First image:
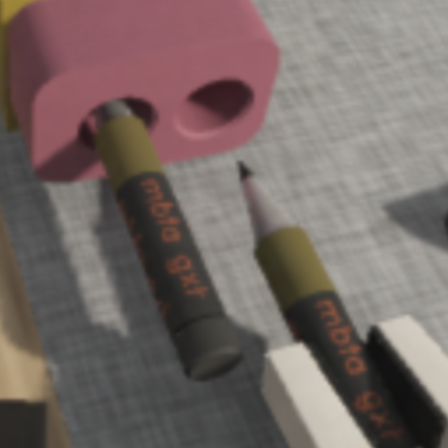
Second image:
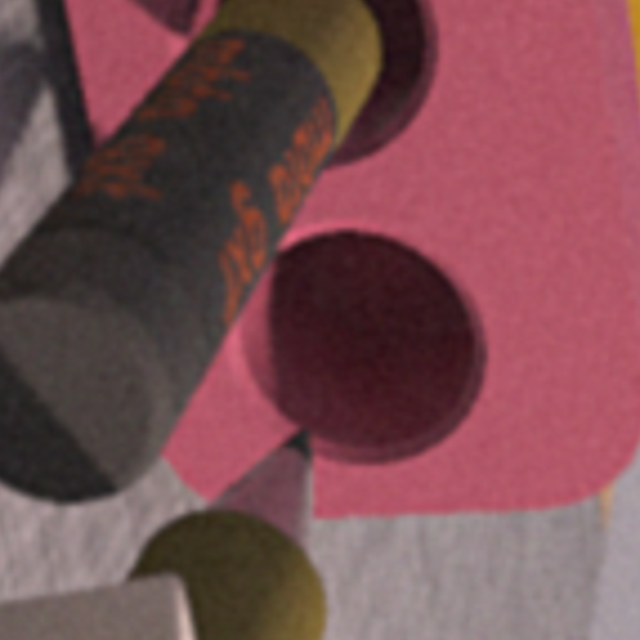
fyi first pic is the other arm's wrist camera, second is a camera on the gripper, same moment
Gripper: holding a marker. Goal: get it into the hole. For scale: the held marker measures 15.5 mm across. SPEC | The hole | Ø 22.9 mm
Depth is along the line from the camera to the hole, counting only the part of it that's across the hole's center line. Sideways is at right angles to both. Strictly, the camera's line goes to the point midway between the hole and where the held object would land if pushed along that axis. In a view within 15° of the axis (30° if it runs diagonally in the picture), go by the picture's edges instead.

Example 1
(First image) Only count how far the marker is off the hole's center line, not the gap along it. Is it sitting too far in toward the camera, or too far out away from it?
Too far out away from it

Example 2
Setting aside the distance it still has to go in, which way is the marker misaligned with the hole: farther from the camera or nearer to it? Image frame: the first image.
Farther

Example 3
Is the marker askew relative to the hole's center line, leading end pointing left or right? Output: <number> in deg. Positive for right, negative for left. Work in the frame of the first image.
+0.2
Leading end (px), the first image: (239, 162)
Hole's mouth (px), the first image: (214, 109)
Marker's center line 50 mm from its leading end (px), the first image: (310, 305)
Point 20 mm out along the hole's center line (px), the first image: (239, 159)
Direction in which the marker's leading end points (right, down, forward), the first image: [-0.30, -0.78, 0.55]
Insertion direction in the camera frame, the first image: [-0.30, -0.78, 0.55]
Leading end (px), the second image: (303, 436)
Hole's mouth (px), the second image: (353, 345)
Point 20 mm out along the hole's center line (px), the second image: (314, 433)
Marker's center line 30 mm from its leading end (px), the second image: (227, 601)
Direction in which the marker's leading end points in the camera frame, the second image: [0.31, -0.30, 0.90]
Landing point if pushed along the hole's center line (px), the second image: (343, 346)
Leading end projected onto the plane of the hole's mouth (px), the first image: (214, 111)

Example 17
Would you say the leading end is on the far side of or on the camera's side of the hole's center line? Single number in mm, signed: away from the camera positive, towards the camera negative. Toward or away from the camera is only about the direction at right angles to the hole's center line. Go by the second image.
+0.5
